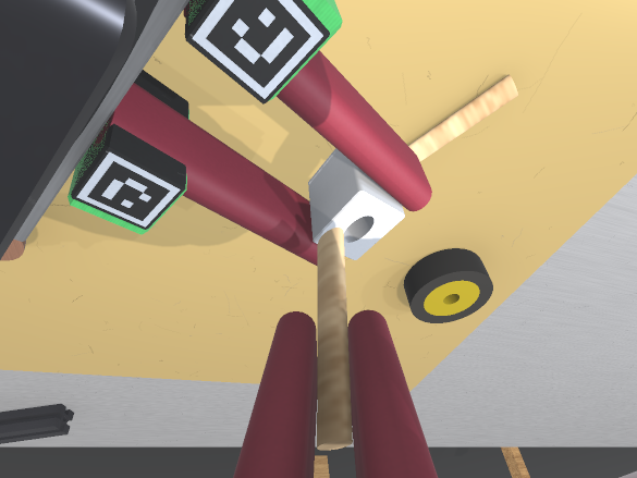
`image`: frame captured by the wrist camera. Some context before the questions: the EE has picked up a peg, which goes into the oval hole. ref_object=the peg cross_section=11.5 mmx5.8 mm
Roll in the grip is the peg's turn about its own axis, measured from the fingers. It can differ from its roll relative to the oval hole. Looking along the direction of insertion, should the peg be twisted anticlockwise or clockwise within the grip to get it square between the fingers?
anticlockwise
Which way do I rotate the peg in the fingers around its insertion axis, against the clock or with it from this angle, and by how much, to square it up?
Against the clock, 28°
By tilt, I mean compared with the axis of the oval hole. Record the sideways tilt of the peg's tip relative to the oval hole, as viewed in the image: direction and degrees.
Right, 5°
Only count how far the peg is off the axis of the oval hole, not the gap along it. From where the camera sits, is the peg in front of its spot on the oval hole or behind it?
in front
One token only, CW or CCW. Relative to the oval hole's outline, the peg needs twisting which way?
CW
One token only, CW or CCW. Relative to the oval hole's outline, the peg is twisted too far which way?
CCW
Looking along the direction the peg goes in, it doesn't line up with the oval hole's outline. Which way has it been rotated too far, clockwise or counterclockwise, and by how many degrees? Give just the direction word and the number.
counterclockwise 9
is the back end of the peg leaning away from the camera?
yes
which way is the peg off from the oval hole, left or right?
left
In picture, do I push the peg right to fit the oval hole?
Yes
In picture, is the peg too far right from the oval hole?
No
